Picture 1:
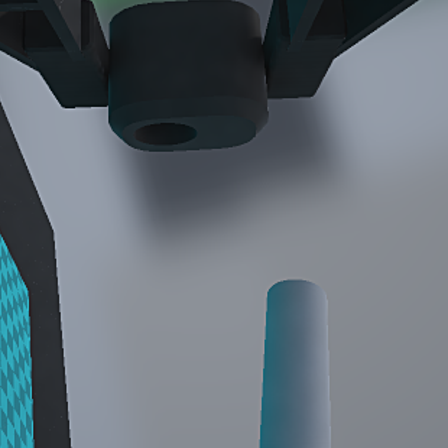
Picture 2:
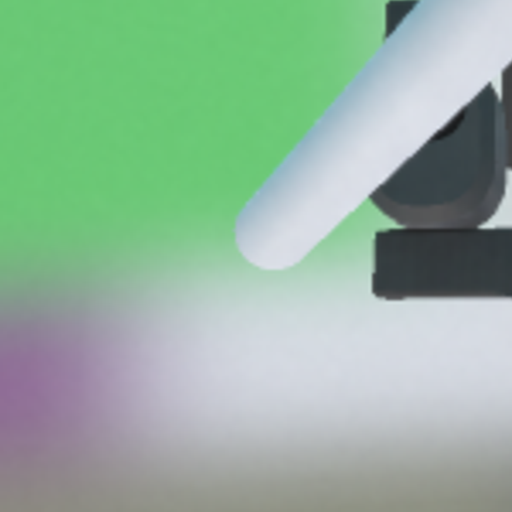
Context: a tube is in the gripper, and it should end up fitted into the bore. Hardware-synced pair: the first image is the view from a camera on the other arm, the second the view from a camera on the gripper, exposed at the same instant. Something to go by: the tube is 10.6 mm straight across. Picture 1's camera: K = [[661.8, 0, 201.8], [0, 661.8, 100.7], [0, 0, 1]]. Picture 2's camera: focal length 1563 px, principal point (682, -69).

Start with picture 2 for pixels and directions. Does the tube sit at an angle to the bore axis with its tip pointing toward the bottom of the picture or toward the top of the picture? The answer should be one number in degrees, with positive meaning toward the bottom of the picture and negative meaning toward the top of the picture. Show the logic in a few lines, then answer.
Tip at (273, 231)
50 mm back along its center line: (385, 115)
If it were straight, that would be at (161, 180)
The difference has a component of 74.4 px toward the top of the picture
At about 9.18 px/mm, that's 74.4 / 9.18 = 8.1 mm
Its rear end leans asin(8.1 / 50) = 9° that way, so its tip points toward the bottom of the picture
=> 9

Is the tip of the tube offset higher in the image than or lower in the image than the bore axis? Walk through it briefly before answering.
Tip at (273, 231), bore at (431, 106)
Gap along the axis ≈ 25.7 mm
Pushed straight in, it lands at (314, 250)
Its miss has a component of 143.9 px toward the bottom of the picture
Scale that way ≈ 6.49 px/mm
Offset = 143.9 / 6.49 = 22.2 mm
=> Lower

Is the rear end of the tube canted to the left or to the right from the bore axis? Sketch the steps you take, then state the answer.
Tip at (273, 231)
50 mm back along its center line: (385, 115)
If it were straight, that would be at (161, 180)
The difference has a component of 204.7 px to the right
At about 9.21 px/mm, that's 204.7 / 9.21 = 22.2 mm
Its rear end leans asin(22.2 / 50) = 26° that way, so its tip points to the left
=> Right

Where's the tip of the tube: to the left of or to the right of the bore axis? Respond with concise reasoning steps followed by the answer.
Tip at (273, 231), bore at (431, 106)
Gap along the axis ≈ 25.7 mm
Pushed straight in, it lands at (314, 250)
Its miss has a component of 109.1 px to the left
Scale that way ≈ 6.48 px/mm
Offset = 109.1 / 6.48 = 16.8 mm
=> Left

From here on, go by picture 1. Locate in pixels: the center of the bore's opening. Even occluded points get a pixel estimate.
(165, 134)

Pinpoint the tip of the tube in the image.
(296, 297)

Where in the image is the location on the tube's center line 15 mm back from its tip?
(295, 377)

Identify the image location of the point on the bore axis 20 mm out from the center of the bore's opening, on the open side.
(168, 253)

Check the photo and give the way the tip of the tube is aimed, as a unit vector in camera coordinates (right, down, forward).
[0.12, -0.64, 0.76]

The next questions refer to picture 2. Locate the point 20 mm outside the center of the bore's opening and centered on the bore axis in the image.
(411, 80)

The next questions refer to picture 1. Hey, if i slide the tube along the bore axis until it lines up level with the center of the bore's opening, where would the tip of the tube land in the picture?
(283, 160)

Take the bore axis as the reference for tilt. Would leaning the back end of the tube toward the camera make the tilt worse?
Yes

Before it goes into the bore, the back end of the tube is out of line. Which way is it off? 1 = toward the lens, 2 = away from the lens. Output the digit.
1
